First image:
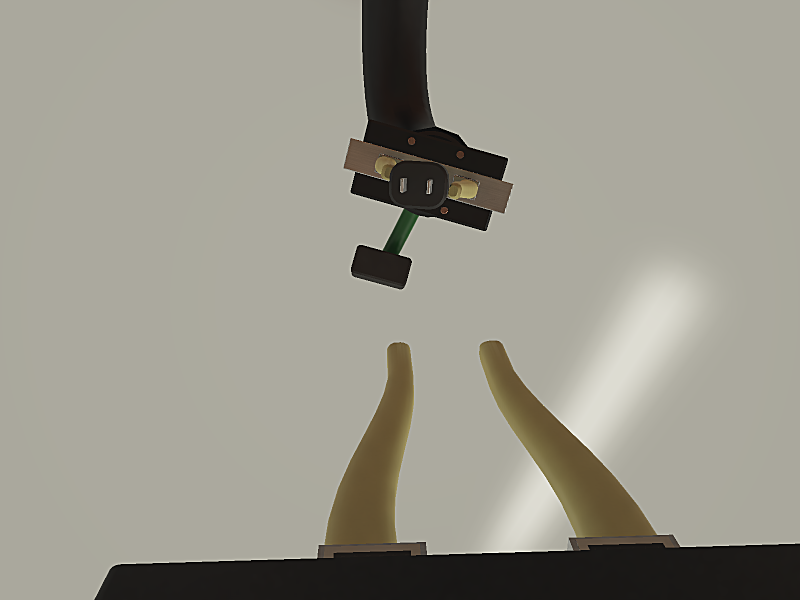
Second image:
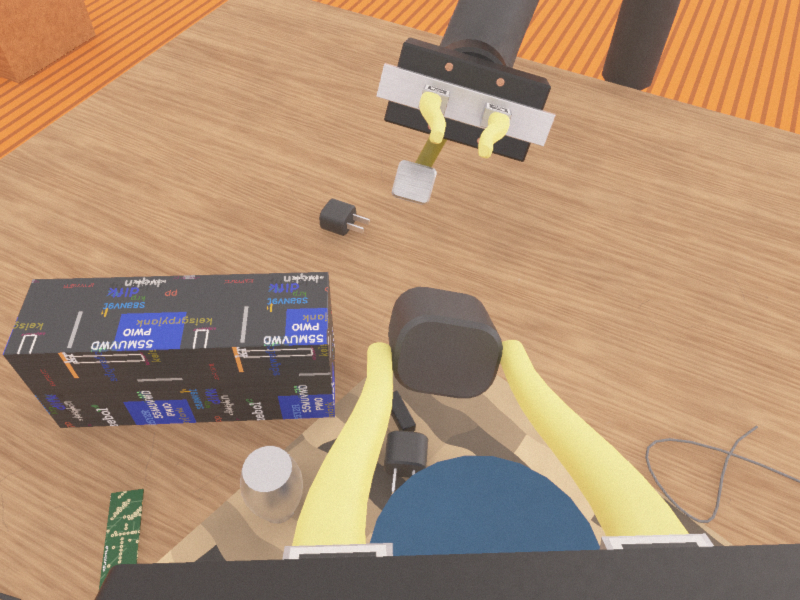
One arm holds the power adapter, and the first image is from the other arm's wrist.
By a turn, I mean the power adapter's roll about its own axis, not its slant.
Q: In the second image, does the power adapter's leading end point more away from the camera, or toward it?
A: Away
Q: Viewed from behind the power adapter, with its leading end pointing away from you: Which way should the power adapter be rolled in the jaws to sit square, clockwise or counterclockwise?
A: Counterclockwise
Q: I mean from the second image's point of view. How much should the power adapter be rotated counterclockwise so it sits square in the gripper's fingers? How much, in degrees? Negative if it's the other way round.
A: +12
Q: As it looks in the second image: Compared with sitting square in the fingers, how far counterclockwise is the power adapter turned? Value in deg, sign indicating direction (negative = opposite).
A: -12
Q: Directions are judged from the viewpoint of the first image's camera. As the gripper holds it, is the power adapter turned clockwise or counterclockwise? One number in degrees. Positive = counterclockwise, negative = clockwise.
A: +12
